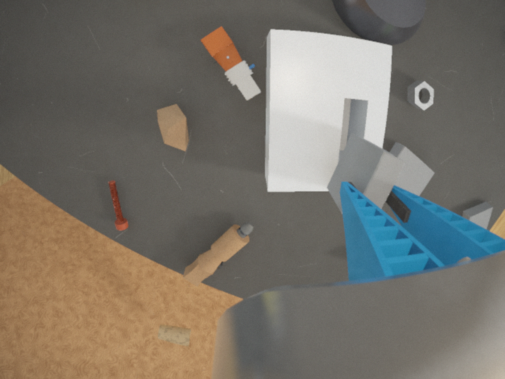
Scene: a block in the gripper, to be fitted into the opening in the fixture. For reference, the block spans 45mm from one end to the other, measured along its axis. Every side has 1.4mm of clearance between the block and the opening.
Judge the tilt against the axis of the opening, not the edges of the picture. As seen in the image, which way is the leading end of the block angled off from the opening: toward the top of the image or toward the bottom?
bottom

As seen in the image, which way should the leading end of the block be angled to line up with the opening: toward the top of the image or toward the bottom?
top

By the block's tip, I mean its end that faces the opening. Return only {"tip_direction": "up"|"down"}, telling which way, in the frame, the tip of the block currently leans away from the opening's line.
{"tip_direction": "down"}

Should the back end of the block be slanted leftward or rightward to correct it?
It should be slanted rightward.

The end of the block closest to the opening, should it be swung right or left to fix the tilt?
It should be swung left.

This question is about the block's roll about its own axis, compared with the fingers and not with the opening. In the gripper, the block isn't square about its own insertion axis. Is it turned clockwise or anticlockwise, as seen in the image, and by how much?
clockwise, 19°

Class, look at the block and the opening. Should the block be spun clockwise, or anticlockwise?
anticlockwise

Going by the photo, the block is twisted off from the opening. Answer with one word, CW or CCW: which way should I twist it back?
CCW

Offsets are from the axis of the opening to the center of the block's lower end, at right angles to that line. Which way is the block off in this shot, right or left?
It's off to the left.

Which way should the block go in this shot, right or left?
It should go right.

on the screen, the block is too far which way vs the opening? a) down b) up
a
